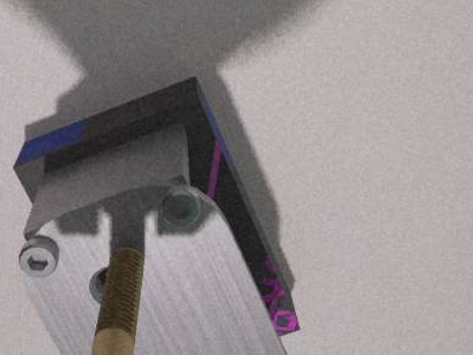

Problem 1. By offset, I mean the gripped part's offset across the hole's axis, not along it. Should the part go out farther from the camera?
Yes

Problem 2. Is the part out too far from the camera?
No

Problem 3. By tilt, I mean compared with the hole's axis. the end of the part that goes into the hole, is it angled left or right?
right

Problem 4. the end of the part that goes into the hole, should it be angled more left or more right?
left

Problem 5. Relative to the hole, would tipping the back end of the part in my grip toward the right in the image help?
Yes

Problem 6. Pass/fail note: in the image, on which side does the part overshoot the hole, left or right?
Right

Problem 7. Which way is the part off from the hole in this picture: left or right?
right

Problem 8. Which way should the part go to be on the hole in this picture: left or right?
left
